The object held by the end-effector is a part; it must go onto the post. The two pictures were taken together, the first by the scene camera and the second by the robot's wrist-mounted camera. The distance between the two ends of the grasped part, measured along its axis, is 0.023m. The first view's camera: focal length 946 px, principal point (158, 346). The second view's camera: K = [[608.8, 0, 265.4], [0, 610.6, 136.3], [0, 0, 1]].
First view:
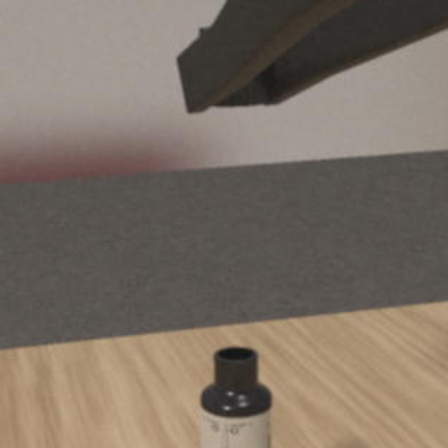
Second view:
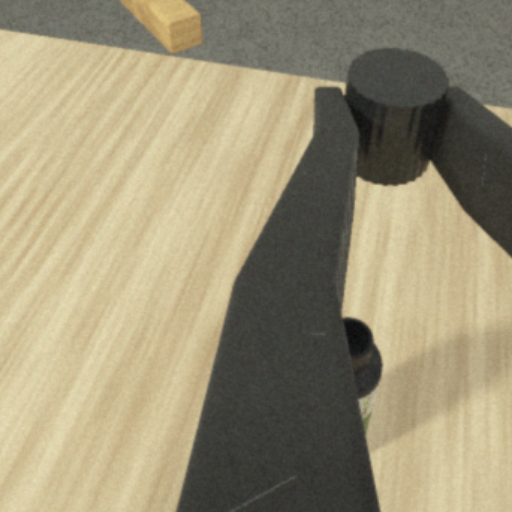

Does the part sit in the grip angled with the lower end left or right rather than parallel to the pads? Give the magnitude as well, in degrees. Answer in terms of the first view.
Hard to tell from this view: somewhere between 34.0° left and 10.0° right. A closer look or another angle would help.

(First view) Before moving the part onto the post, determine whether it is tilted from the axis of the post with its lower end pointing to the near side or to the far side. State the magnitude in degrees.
near side, 0.1°

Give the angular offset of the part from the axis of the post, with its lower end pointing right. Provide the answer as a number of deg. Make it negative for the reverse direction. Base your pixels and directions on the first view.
0.0

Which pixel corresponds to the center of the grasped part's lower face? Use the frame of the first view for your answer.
(234, 103)

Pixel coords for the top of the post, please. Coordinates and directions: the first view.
(235, 354)

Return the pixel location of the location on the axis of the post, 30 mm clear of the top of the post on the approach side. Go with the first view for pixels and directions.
(234, 272)

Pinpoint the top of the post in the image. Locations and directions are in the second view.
(350, 337)

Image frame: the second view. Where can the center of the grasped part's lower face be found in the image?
(383, 153)

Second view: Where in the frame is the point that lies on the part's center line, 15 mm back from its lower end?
(392, 105)

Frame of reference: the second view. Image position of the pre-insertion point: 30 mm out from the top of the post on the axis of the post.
(359, 285)

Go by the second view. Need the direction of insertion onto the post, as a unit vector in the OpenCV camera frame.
[0.00, 0.74, 0.67]

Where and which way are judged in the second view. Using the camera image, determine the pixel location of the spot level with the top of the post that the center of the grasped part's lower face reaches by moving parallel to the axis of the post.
(350, 339)

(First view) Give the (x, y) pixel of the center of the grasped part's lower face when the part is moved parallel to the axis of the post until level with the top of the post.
(236, 354)
